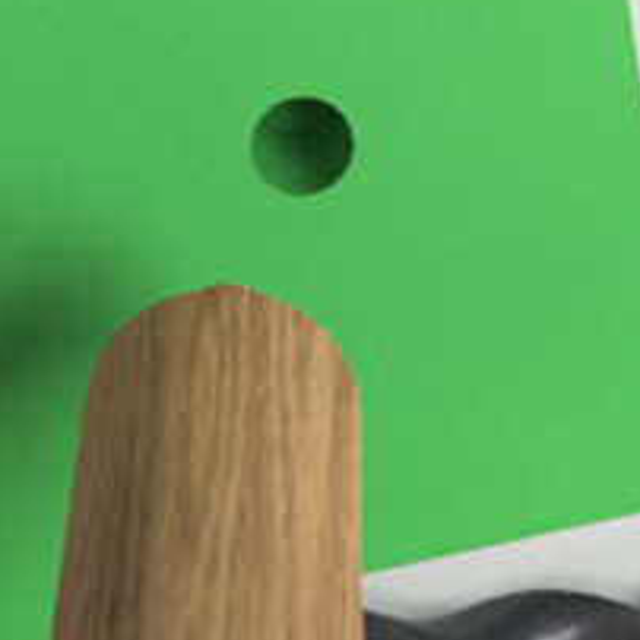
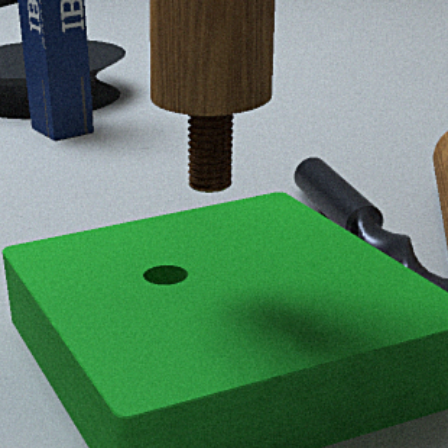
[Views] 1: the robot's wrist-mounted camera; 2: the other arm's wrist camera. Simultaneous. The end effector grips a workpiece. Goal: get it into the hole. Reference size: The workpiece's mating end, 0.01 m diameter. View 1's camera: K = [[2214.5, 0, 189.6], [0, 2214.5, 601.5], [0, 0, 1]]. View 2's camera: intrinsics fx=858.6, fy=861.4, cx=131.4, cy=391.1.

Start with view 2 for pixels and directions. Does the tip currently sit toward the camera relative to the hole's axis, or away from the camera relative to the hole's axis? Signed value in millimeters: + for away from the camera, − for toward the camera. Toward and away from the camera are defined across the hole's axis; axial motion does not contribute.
-6.5
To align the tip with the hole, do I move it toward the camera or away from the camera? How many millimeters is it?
6.5 mm away
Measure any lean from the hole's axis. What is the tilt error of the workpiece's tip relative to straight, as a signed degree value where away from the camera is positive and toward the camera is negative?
+2°
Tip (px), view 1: (228, 326)
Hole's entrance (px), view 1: (302, 146)
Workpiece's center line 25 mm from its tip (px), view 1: (219, 443)
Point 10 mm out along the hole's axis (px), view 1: (306, 181)
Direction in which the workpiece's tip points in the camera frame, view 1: [0.04, -0.53, 0.85]
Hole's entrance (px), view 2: (165, 274)
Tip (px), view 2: (209, 184)
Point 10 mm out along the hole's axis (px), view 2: (164, 237)
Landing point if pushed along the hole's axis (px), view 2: (209, 285)
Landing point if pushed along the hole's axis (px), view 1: (224, 229)
